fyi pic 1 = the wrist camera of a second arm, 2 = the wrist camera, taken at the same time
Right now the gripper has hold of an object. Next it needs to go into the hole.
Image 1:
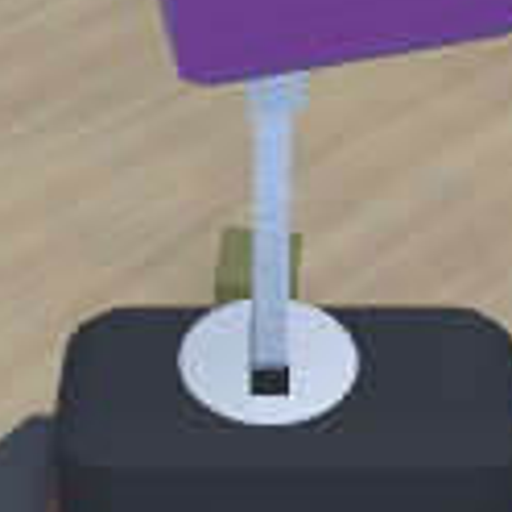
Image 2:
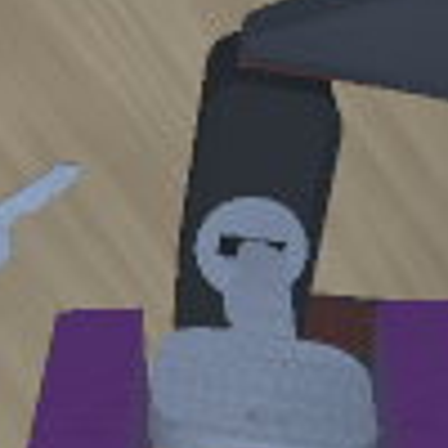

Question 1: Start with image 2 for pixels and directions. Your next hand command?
It's lined up and straight, so push it straight in.
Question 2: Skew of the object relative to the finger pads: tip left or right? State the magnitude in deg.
1° left
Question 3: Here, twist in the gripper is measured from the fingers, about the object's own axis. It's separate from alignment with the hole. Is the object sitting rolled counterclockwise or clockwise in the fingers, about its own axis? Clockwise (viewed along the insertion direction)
clockwise
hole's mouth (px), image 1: x=268, y=358
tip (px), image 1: x=268, y=357
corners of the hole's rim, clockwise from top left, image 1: x=249, y=321, x=286, y=321, x=289, y=396, x=249, y=396
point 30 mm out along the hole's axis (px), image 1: x=272, y=7
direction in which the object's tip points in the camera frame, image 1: [0.00, 0.88, 0.47]
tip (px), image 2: x=252, y=249
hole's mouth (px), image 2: x=251, y=249
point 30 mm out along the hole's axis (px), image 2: x=258, y=366
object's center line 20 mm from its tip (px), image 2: x=256, y=322
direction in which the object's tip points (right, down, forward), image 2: [-0.04, -0.50, 0.86]
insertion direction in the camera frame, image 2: [-0.04, -0.51, 0.86]
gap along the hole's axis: 0 mm
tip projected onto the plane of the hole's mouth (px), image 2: x=252, y=249
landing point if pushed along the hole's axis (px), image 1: x=268, y=359
